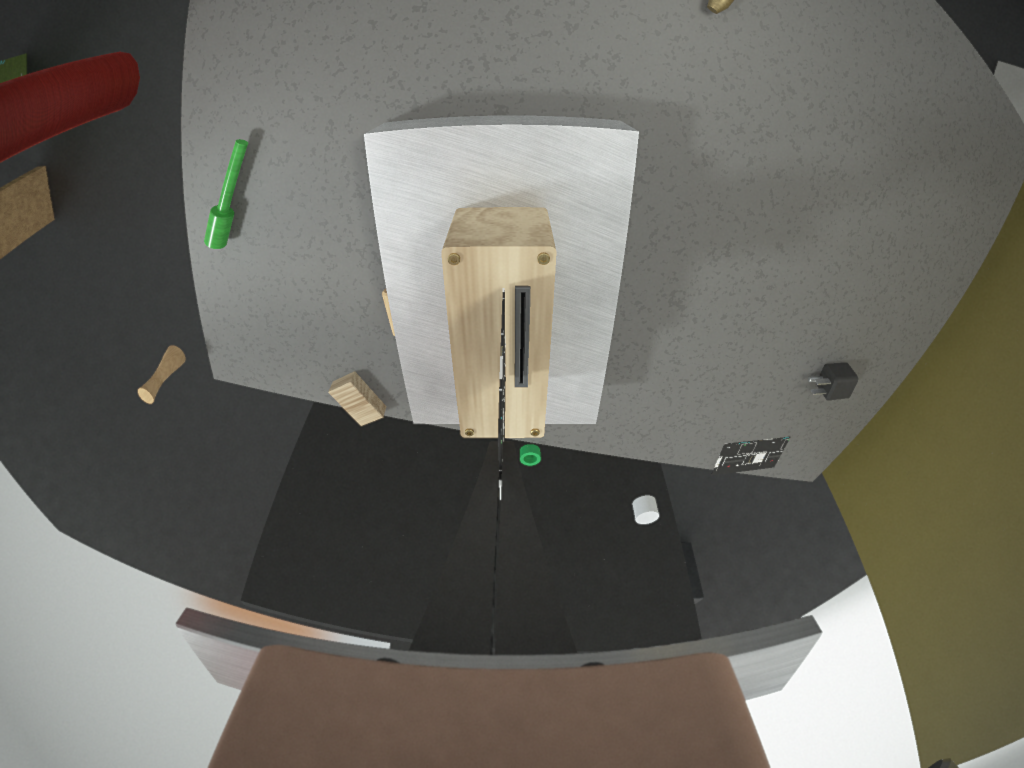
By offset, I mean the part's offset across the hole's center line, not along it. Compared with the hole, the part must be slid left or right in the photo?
Right
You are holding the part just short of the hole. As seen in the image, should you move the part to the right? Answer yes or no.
Yes
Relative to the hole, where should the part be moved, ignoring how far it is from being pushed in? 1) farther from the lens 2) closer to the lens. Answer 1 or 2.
1
